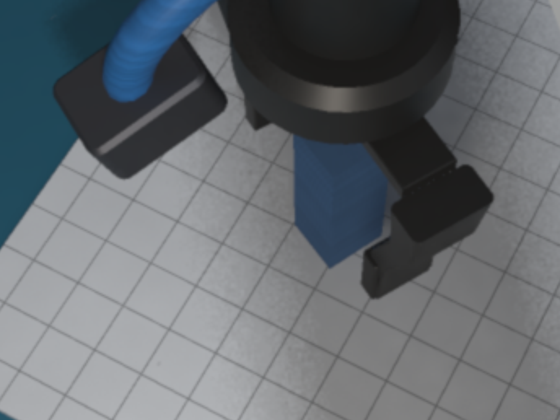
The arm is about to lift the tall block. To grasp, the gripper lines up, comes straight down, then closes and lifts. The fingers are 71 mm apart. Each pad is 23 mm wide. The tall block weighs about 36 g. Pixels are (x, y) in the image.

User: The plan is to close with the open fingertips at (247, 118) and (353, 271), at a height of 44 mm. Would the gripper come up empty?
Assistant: No
